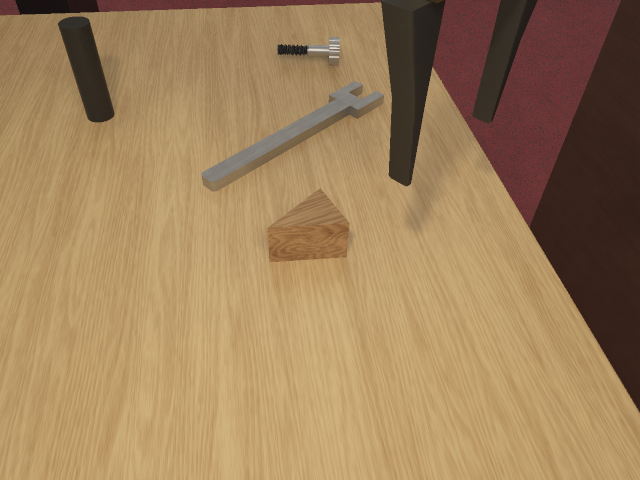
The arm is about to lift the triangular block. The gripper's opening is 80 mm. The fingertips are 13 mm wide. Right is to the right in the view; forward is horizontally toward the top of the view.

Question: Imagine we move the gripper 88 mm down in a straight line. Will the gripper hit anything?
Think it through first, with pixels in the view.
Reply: Path of the gripper's tip: (443, 148) to (419, 255)
Height above the table: 106 mm to 19 mm
Nothing is in the way.
Answer: No
